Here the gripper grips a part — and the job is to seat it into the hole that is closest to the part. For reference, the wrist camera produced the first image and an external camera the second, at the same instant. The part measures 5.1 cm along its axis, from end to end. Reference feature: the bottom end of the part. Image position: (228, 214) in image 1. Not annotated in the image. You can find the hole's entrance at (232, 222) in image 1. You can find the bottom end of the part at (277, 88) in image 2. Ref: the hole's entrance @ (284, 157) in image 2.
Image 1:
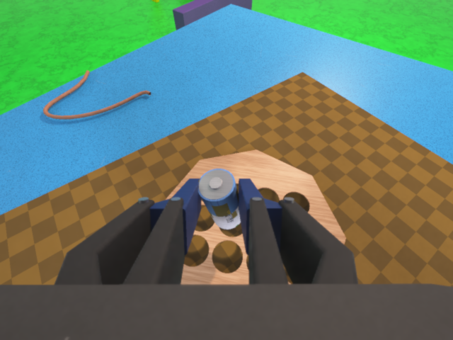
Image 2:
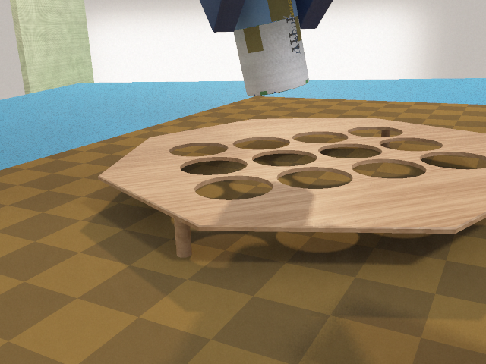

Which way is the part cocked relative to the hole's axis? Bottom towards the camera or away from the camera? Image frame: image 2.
Away
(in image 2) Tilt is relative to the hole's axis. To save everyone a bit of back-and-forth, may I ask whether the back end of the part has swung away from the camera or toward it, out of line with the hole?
Toward
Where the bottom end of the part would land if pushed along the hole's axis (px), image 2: (278, 160)
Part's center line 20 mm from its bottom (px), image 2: (268, 38)
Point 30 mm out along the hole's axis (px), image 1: (233, 211)
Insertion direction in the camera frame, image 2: [0.03, 0.95, 0.30]
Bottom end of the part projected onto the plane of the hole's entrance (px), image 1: (227, 226)
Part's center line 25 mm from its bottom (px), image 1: (222, 201)
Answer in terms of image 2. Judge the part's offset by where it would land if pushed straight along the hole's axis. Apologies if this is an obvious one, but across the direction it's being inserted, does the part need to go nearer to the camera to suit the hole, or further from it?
further
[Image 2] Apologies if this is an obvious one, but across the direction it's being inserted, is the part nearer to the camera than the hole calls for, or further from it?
nearer
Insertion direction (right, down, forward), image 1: [0.00, 0.55, 0.84]
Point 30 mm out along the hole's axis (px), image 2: (283, 88)
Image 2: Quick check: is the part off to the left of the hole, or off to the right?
It's off to the left.
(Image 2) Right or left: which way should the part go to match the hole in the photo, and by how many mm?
Right, 2.4 mm
